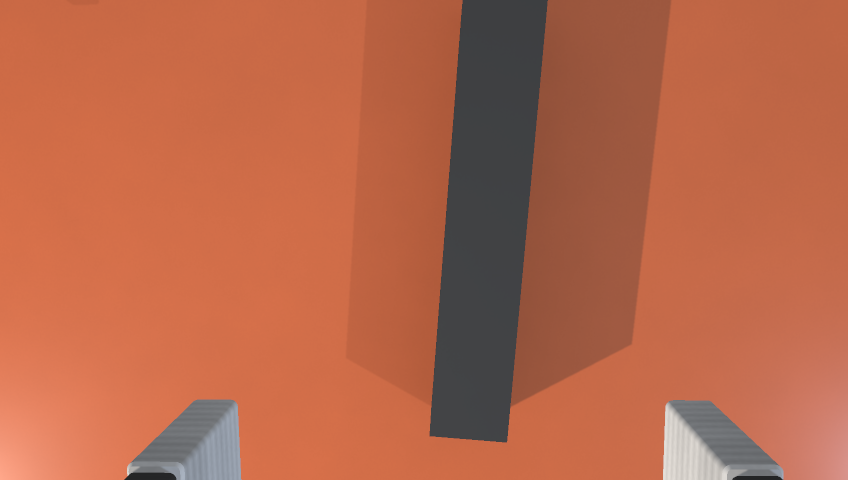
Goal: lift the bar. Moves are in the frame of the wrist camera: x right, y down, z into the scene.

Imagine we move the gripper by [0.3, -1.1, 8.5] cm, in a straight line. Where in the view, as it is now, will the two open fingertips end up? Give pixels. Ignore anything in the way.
[322, 330] and [576, 329]

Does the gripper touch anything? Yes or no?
No

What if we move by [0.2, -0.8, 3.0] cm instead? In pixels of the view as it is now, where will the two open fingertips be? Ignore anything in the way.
[282, 374] and [624, 374]

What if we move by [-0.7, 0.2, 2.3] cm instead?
[236, 424] and [594, 425]
